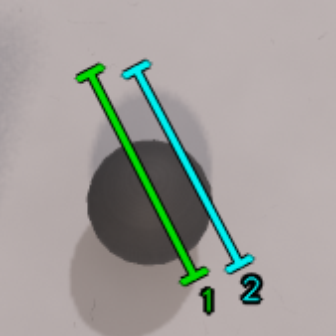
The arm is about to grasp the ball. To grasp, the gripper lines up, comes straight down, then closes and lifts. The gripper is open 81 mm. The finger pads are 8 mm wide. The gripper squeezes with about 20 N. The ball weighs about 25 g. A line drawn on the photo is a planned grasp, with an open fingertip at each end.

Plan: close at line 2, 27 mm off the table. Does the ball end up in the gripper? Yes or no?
No
